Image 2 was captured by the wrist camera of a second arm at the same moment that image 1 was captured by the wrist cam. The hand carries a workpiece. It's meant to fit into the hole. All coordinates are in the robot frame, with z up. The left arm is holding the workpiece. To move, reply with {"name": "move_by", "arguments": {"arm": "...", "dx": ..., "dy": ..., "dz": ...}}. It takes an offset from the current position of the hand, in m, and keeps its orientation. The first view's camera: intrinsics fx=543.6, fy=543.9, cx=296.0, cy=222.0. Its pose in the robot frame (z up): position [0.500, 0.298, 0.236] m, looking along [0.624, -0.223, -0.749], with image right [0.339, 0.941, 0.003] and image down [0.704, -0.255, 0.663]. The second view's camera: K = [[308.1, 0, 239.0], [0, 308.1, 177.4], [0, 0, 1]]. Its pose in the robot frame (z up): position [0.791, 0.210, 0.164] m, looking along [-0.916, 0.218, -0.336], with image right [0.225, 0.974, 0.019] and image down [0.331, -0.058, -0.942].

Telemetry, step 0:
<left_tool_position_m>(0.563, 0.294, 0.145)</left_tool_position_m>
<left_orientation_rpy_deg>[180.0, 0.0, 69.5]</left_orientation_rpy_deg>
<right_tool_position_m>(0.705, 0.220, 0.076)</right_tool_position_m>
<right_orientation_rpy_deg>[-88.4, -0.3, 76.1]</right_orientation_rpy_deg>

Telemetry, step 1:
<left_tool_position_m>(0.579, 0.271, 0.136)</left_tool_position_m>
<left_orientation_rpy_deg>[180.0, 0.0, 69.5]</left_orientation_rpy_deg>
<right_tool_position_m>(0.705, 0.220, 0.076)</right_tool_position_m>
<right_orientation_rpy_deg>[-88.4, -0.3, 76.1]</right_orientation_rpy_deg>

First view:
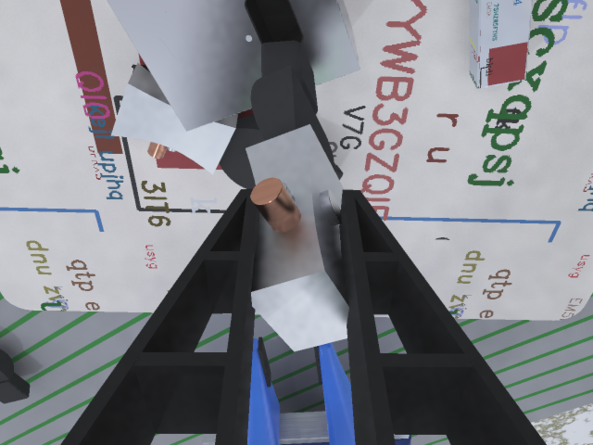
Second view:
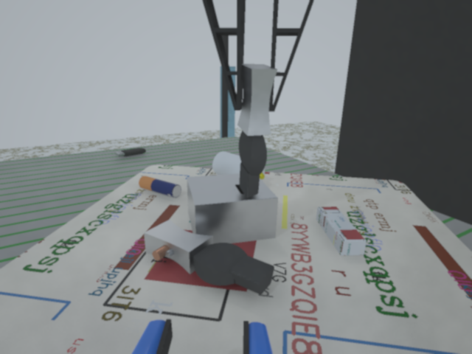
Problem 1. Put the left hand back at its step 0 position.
{"name": "move_by", "arguments": {"arm": "left", "dx": -0.016, "dy": 0.023, "dz": 0.009}}
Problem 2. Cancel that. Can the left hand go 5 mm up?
{"name": "move_by", "arguments": {"arm": "left", "dx": 0.000, "dy": 0.000, "dz": 0.005}}
